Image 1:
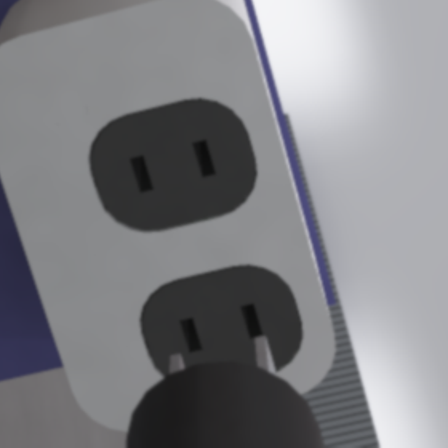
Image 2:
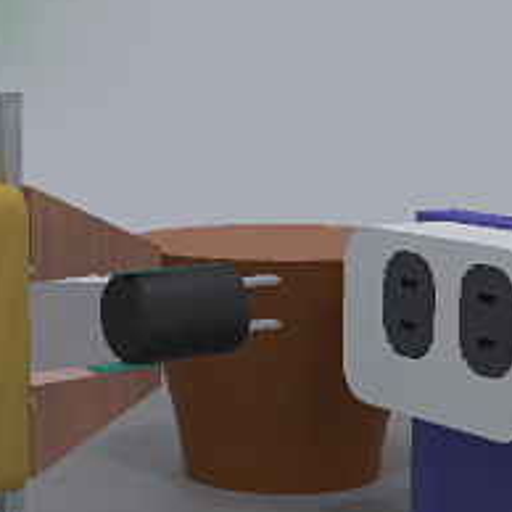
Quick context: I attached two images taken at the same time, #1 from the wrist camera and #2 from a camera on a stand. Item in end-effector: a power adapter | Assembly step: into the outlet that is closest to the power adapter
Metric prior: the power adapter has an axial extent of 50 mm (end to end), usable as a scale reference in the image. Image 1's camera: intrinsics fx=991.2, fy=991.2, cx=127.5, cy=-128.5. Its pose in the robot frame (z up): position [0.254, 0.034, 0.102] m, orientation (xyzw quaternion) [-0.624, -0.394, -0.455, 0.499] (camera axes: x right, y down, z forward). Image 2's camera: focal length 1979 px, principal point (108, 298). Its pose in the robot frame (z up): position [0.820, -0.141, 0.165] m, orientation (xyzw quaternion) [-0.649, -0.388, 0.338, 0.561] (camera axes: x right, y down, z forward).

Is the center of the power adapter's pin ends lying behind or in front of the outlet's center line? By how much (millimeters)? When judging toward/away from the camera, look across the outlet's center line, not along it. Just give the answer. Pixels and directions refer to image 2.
In front, 6.8 mm
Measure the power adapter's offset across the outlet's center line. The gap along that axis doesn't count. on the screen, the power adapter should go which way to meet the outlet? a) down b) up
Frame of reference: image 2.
a
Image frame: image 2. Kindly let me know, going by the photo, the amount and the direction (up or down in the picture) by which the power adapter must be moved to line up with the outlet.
Down, 4.4 mm
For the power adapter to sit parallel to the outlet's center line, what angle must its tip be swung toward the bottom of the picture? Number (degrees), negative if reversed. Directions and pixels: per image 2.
+1.7
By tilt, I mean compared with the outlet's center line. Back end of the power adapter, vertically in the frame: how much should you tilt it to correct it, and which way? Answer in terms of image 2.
1.7°, up
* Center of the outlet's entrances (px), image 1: (172, 166)
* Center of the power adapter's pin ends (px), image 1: (223, 362)
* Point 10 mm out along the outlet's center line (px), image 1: (173, 192)
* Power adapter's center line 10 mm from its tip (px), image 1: (225, 413)
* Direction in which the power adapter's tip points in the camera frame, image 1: [0.07, -0.20, 0.98]
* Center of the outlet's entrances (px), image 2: (408, 304)
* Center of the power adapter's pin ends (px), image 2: (275, 300)
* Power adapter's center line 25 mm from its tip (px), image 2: (199, 309)
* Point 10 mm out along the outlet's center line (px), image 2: (381, 307)
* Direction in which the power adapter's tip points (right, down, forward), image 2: [0.88, -0.10, 0.46]
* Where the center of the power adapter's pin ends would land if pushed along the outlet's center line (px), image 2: (420, 288)
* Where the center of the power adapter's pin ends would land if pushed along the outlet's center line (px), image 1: (208, 186)
